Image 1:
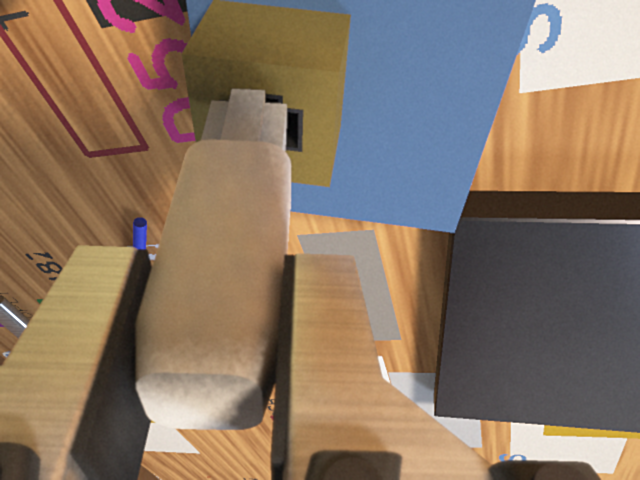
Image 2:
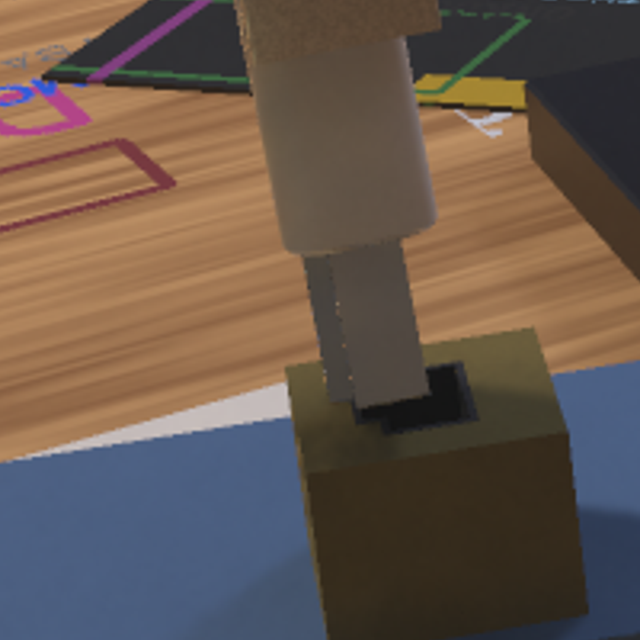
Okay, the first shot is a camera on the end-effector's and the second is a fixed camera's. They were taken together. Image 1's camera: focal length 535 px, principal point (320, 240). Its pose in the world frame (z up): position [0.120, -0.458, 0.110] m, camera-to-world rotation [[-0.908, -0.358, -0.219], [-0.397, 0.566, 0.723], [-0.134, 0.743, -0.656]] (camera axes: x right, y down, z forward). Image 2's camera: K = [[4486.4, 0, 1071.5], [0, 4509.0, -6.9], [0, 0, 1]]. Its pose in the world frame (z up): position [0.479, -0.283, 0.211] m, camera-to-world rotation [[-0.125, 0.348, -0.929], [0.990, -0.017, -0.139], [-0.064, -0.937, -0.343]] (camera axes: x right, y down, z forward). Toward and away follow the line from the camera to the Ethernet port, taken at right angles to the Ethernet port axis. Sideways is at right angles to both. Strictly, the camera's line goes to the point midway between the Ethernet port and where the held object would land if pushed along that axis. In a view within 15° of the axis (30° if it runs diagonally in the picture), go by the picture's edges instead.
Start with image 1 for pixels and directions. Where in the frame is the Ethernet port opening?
(262, 126)
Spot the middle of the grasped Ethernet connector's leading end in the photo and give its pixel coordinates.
(250, 119)
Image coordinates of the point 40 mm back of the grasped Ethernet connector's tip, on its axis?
(215, 326)
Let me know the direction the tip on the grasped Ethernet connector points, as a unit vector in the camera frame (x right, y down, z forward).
[0.00, -0.72, 0.70]
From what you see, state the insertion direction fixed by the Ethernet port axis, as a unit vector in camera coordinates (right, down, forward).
[0.13, -0.74, 0.66]
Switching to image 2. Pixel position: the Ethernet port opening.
(423, 398)
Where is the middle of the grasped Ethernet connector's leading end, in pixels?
(389, 385)
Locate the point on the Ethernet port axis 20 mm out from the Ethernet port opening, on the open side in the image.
(398, 196)
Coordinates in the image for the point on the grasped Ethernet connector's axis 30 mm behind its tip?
(328, 69)
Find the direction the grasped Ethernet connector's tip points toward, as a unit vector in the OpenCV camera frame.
[0.14, 0.96, 0.23]
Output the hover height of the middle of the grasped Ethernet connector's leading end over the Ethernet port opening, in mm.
2 mm
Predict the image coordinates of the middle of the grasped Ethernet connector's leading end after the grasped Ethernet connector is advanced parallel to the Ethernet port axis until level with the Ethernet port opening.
(392, 409)
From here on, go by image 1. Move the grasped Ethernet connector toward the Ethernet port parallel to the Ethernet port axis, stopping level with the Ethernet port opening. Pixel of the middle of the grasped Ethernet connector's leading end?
(253, 110)
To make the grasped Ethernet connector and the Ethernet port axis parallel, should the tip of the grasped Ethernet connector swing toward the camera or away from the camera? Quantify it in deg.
Toward, 5 deg
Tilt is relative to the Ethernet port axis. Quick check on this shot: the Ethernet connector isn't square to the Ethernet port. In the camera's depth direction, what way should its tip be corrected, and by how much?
Toward the camera, 5°
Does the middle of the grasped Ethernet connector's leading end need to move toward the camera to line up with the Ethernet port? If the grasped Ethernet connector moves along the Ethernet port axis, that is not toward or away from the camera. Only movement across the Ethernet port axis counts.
No
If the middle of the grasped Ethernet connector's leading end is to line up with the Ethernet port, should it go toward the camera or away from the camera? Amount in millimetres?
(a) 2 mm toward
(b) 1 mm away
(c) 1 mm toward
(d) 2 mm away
d
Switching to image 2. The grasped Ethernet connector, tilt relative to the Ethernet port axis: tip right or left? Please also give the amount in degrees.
Right, 3 deg
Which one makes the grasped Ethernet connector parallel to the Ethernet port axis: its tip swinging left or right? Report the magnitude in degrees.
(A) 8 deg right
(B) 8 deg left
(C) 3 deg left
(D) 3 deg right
C
